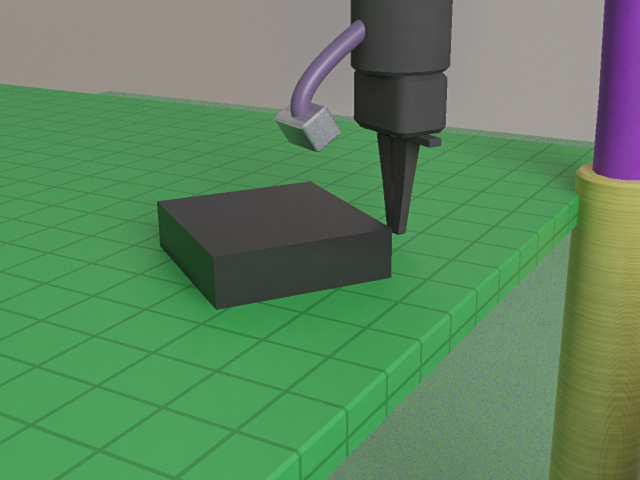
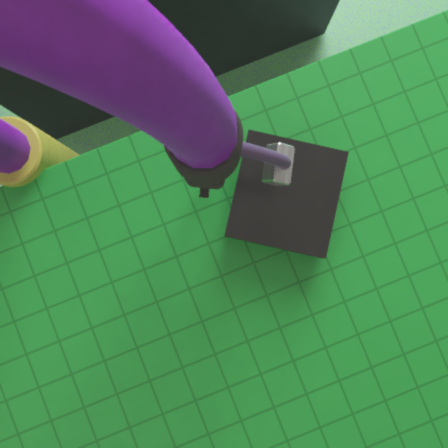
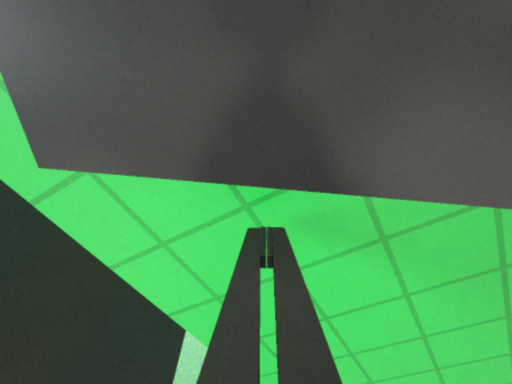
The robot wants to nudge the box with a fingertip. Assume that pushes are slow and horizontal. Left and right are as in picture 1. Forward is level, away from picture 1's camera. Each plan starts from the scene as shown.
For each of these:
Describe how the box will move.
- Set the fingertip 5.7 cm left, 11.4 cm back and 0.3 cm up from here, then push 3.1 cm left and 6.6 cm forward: It slides along with almost no turn.
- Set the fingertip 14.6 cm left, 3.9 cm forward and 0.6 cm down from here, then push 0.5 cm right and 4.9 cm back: It slides, and turns counterclockwise by about 15° (seen from above).
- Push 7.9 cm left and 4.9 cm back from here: It slides, and turns clockwise by about 10° (seen from above).
